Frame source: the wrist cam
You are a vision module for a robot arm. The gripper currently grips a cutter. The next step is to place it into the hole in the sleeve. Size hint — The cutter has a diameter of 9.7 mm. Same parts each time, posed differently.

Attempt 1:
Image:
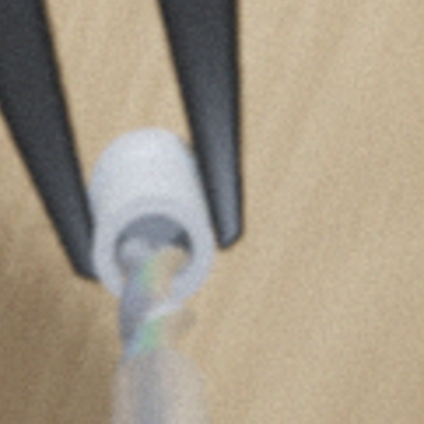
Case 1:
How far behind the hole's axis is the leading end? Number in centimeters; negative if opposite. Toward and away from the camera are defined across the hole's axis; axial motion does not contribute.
0.00

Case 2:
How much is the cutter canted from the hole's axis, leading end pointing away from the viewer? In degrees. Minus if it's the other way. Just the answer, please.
0
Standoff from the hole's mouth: 0.24 cm

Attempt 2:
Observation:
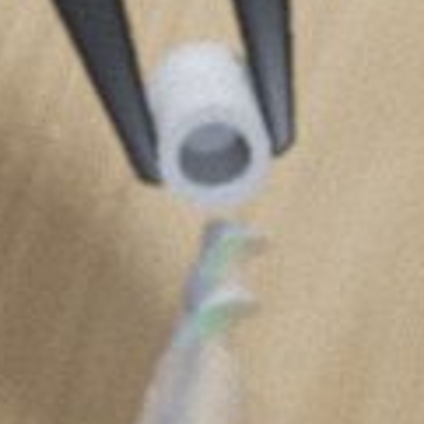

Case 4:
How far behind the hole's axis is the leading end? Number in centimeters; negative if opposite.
0.53

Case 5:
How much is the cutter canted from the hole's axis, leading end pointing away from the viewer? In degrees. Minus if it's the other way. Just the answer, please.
2
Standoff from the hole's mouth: 2.17 cm

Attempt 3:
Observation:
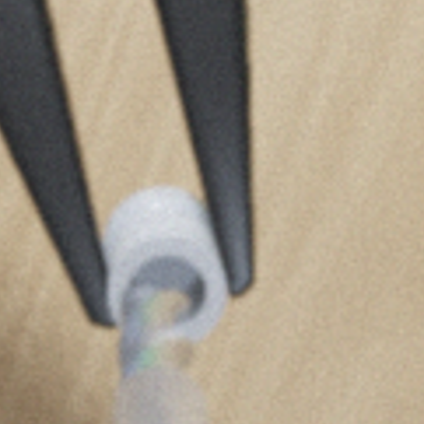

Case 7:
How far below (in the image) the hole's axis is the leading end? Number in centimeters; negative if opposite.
0.04

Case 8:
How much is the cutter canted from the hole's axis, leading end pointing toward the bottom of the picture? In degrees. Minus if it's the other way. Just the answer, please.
0

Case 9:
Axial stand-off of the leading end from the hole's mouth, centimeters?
Hard to tell when looking along the axis: roughly 0.10 to 2.40 cm. A side view would help.
